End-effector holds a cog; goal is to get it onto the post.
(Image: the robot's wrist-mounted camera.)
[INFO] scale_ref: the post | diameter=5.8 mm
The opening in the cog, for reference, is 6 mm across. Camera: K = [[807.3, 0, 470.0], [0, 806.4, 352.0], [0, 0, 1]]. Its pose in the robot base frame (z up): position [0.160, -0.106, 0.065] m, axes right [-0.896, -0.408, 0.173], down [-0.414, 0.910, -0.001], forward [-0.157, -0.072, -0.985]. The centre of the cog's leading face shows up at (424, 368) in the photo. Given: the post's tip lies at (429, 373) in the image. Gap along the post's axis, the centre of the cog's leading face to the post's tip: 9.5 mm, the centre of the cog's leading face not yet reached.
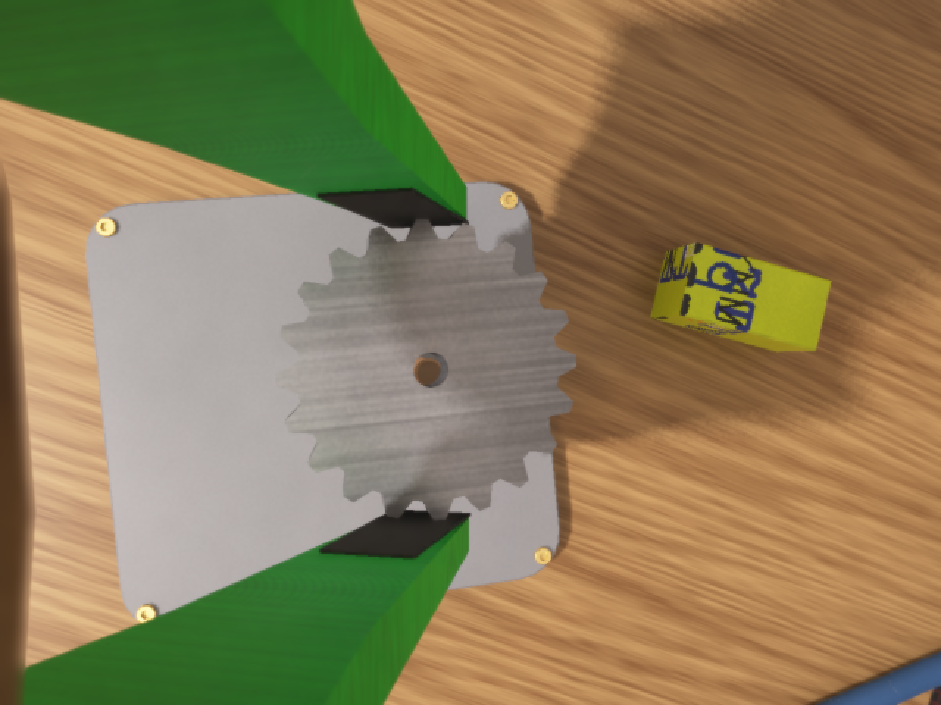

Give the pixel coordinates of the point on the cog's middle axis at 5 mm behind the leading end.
(427, 369)
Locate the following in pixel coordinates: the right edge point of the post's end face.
(441, 373)
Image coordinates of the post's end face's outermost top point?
(429, 361)
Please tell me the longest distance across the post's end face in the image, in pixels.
24
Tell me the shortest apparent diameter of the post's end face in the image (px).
24
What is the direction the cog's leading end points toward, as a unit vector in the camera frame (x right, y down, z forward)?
[-0.17, 0.00, 0.99]
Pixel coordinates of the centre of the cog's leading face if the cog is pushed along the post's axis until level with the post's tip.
(418, 367)
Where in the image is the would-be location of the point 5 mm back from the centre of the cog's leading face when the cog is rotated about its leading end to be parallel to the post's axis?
(427, 369)
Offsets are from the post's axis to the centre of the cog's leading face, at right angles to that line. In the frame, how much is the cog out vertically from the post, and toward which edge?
1 mm, toward the top edge
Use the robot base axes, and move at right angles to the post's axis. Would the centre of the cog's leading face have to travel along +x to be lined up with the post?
no
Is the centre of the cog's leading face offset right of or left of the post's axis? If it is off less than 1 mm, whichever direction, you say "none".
left
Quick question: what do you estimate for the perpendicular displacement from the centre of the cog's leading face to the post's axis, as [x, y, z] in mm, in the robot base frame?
[-2.4, 0.1, 0.0]
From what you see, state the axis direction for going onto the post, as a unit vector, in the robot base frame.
[0.00, 0.00, -1.00]
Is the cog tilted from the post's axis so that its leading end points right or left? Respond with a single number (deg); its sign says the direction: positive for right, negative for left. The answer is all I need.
0
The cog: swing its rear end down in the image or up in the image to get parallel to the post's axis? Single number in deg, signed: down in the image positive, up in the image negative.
0
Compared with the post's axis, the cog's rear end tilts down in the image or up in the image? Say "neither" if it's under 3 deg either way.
neither
